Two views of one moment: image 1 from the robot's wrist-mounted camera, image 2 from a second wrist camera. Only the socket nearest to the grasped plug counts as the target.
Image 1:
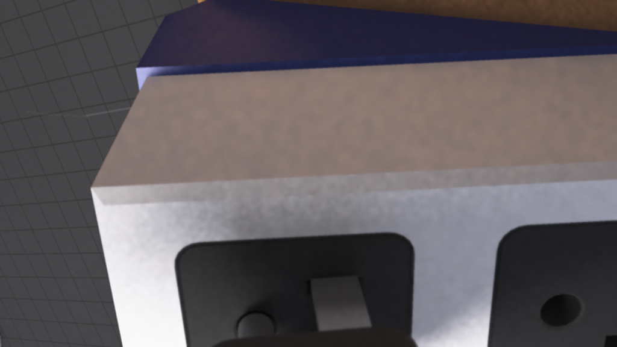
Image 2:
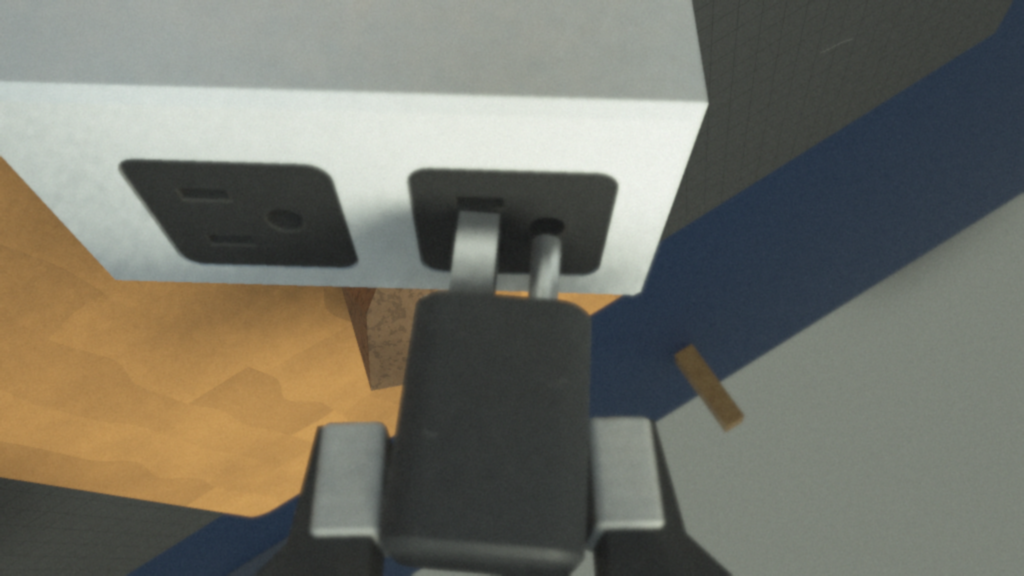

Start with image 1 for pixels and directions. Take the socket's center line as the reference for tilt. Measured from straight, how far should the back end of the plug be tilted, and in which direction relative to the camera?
2°, away from the camera
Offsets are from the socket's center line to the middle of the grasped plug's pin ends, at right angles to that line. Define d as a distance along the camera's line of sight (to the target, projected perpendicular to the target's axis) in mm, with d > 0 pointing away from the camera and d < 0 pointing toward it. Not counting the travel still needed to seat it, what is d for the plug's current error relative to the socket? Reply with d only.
-1.5
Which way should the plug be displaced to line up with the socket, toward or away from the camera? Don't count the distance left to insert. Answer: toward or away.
away
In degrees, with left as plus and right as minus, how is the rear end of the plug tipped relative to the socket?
-3°
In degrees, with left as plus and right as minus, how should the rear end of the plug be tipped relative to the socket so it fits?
+3°
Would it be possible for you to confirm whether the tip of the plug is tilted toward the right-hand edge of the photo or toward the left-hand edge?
It is tilted toward the left-hand edge.
